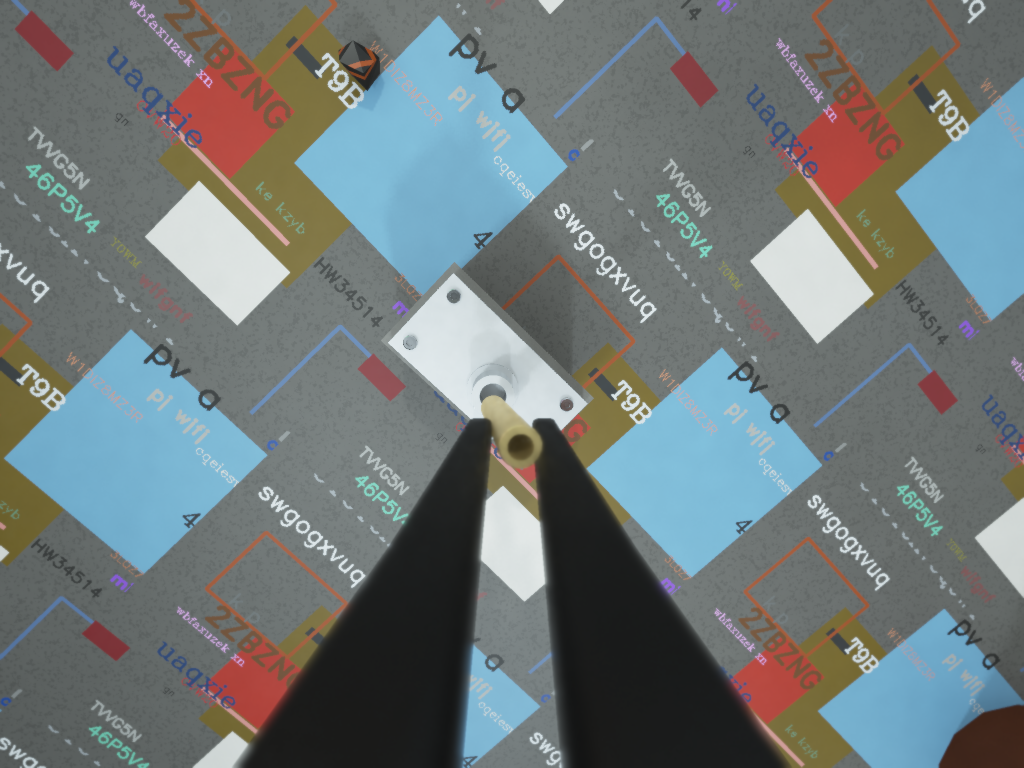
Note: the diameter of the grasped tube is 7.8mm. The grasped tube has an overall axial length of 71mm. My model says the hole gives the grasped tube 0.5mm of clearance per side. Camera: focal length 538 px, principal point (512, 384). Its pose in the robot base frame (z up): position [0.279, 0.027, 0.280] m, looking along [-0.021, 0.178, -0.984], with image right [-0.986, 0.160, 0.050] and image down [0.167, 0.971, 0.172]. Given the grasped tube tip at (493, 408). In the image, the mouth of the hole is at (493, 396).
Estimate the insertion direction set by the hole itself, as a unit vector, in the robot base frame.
[0.00, 0.00, -1.00]

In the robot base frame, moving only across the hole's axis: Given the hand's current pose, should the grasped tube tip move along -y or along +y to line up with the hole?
-y

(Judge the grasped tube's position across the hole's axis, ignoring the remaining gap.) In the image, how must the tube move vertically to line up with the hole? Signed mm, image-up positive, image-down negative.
+1.1 mm

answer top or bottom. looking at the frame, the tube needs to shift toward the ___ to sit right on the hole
top

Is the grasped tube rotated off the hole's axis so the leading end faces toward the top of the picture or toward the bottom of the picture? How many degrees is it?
Down, 7°

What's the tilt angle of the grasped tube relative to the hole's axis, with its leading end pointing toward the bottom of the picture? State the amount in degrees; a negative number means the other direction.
7

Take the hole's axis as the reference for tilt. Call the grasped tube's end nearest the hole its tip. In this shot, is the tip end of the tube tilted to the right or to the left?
It's tilted to the left.

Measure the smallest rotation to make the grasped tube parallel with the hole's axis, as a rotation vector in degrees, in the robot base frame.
[-6, 4, 0]

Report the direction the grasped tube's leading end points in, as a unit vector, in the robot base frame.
[0.07, 0.11, -0.99]

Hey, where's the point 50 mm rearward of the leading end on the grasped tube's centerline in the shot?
(509, 430)

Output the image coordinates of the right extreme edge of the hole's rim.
(506, 396)

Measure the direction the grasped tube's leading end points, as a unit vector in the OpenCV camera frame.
[-0.10, -0.05, 0.99]

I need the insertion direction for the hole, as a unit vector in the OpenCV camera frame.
[-0.05, -0.17, 0.98]

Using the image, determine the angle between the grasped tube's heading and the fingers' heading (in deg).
14°

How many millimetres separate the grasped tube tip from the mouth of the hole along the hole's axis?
Can't tell exactly when looking along the axis: about 7 to 26 mm. A side view would settle it.

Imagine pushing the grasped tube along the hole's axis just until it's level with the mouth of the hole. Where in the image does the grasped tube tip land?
(492, 399)
